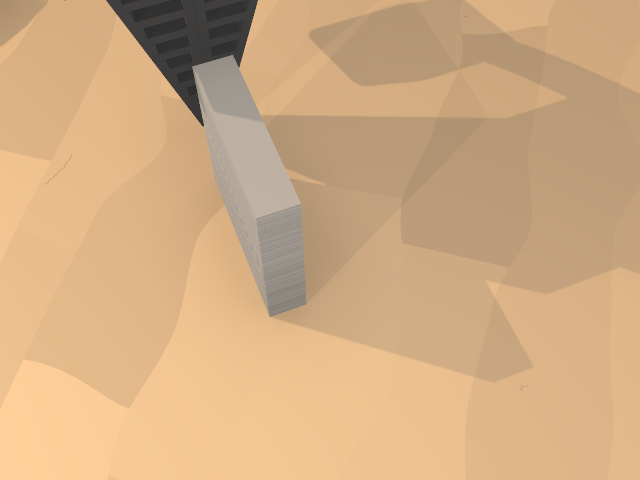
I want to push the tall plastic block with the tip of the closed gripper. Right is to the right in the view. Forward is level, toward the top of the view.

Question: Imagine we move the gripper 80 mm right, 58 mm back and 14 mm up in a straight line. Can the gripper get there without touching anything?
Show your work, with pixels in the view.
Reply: Path of the gripper's tip: (208, 110) to (405, 205)
Height above the table: 10 mm to 24 mm
After 22 mm, a finger hits the tall plastic block at (200, 65).
Answer: No
